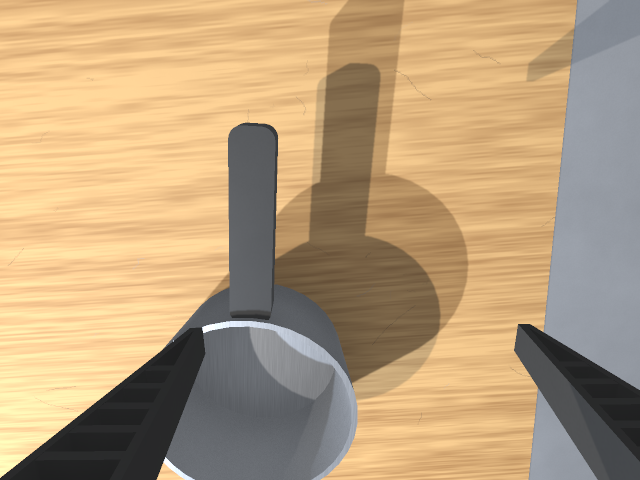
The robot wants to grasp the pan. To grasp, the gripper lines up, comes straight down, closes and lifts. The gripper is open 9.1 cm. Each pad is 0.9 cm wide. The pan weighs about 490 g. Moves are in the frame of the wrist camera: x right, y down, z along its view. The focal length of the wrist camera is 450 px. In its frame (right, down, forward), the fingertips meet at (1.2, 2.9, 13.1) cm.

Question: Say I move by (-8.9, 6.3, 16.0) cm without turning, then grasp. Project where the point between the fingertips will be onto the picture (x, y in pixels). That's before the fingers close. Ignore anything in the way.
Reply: (199, 381)

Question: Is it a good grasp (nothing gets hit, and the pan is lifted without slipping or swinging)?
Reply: Yes

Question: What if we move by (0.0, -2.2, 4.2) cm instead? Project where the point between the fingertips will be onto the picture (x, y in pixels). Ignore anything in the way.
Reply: (349, 259)
